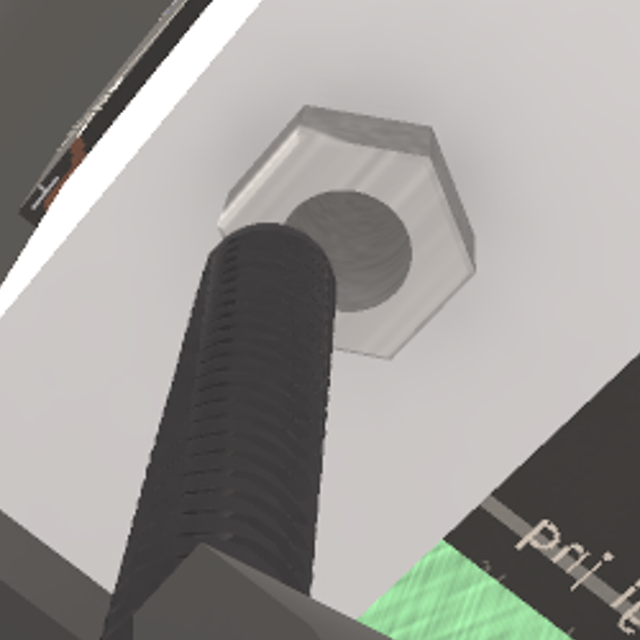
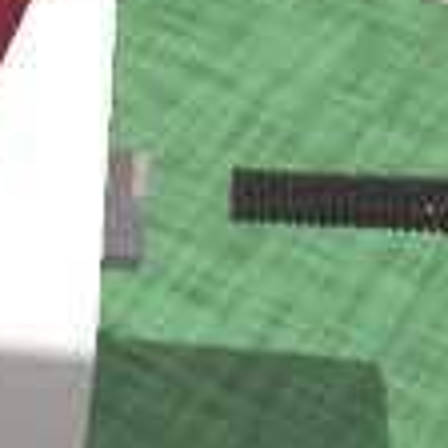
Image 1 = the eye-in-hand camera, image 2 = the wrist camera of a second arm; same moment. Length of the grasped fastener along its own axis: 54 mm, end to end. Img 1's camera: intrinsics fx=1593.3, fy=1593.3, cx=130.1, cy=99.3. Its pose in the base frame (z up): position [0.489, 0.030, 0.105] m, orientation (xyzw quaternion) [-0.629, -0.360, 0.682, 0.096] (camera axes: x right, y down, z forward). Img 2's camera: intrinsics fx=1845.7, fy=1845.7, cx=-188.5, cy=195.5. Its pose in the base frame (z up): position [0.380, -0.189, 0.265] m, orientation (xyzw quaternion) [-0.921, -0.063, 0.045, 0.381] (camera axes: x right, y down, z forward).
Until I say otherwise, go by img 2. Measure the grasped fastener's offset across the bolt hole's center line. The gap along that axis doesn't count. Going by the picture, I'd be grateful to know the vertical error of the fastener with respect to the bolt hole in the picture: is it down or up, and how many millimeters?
Up, 3.4 mm
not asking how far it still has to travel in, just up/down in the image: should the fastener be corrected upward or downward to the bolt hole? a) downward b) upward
a
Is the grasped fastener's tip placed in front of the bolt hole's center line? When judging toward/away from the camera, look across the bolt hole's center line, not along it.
yes
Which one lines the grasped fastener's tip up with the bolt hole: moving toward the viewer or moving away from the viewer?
away
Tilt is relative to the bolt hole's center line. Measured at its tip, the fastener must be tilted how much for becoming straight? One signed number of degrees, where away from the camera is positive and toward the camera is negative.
+2.4°
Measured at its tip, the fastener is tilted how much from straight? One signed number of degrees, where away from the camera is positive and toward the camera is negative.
-2.4°
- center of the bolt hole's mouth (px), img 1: (344, 252)
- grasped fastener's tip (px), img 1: (270, 281)
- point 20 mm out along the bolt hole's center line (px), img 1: (319, 404)
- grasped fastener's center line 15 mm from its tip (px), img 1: (248, 401)
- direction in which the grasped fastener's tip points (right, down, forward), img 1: [0.15, -0.29, 0.94]
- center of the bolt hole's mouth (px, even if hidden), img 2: (144, 212)
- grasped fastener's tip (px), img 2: (233, 194)
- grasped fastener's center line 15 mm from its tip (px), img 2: (347, 200)
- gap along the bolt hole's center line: 11.4 mm
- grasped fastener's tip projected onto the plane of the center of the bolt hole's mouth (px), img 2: (148, 187)
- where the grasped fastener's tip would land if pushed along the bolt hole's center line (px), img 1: (289, 207)
